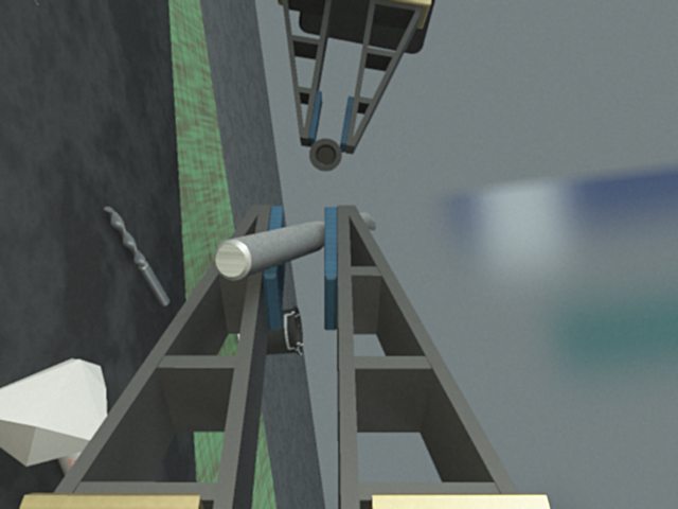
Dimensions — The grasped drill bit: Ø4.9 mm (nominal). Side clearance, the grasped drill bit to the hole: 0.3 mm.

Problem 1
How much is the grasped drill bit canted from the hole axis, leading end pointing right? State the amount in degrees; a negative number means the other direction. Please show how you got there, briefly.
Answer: Leading end at (368, 221)
50 mm back along its center line: (279, 246)
If it were straight, that would be at (391, 255)
The difference has a component of 111.0 px left
At about 7.16 px/mm, that's 111.0 / 7.16 = 15.5 mm
Its rear end leans asin(15.5 / 50) = 18° that way, so its leading end points right
So: 18
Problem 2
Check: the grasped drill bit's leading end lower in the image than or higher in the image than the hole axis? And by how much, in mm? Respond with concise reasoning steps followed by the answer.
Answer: Leading end at (368, 221), hole at (325, 154)
Gap along the axis ≈ 58.0 mm
Pushed straight in, it lands at (356, 203)
Its miss has a component of 48.3 px down in the image
Scale that way ≈ 3.27 px/mm
Offset = 48.3 / 3.27 = 14.8 mm
So: 14.8 mm lower
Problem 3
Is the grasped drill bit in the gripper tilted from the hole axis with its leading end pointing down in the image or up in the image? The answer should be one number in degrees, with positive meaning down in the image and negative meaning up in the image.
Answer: 1
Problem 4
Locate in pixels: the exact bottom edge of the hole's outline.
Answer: (325, 164)
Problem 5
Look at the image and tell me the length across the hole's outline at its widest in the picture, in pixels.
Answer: 19
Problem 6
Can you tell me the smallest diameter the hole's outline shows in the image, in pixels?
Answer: 18
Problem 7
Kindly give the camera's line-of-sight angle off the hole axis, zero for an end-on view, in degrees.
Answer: 1
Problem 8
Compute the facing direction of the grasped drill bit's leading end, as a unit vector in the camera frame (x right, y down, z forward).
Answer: [0.30, -0.13, 0.95]
